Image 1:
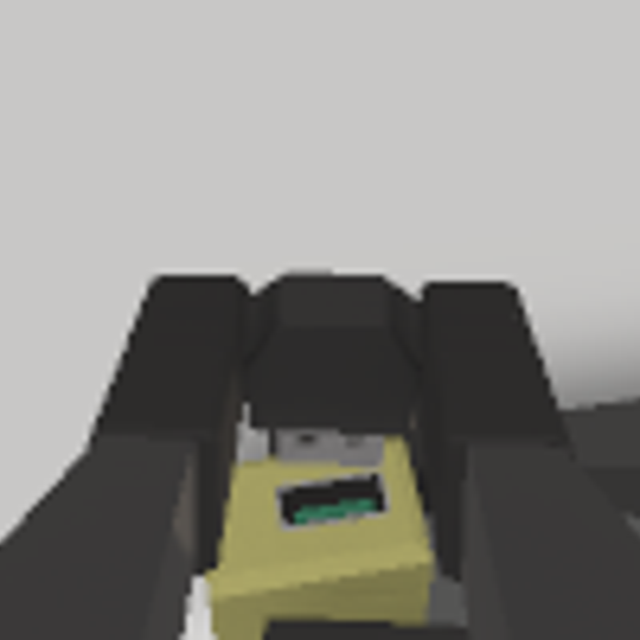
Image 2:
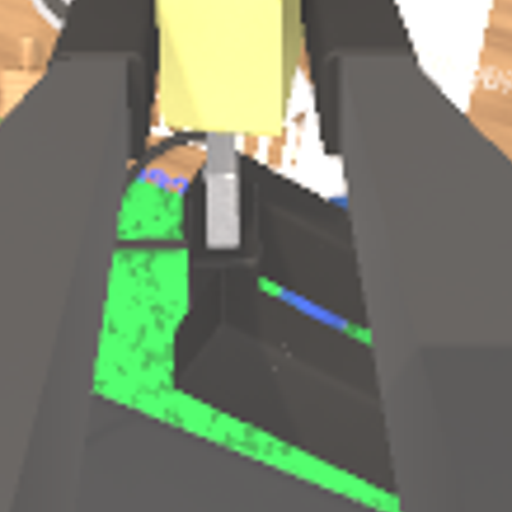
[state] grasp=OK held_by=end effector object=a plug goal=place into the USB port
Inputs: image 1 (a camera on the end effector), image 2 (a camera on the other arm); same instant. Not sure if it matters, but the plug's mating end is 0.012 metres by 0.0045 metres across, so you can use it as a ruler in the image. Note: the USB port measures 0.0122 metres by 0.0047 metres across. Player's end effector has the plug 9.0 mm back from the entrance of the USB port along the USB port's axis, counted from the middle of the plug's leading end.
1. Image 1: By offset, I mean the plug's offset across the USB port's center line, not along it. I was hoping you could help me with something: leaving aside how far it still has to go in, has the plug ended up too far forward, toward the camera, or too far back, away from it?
back
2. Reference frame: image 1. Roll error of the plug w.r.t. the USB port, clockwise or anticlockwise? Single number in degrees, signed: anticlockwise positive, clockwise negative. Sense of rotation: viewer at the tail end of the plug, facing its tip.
-11
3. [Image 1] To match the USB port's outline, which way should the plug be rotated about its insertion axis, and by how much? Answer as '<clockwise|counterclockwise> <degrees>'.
counterclockwise 11
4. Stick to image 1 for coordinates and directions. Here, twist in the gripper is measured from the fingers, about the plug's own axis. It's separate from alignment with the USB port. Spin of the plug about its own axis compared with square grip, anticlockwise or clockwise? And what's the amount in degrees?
0°
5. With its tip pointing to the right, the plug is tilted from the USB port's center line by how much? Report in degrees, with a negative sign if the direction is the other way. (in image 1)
0
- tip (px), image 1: [330, 448]
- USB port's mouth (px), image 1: [332, 500]
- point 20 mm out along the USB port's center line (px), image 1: [334, 412]
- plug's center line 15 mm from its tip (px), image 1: [332, 378]
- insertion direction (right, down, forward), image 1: [-0.01, 0.70, 0.71]
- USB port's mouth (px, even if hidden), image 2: [231, 96]
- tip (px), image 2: [221, 149]
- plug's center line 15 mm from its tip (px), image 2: [223, 235]
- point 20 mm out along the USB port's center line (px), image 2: [234, 214]
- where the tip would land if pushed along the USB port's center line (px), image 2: [219, 95]
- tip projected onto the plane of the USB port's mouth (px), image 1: [329, 486]
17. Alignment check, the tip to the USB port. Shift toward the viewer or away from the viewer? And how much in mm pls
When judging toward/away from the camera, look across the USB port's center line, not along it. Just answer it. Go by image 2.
0.4 mm toward
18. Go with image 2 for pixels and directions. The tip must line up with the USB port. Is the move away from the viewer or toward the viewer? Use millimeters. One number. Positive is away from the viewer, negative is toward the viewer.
-0.4
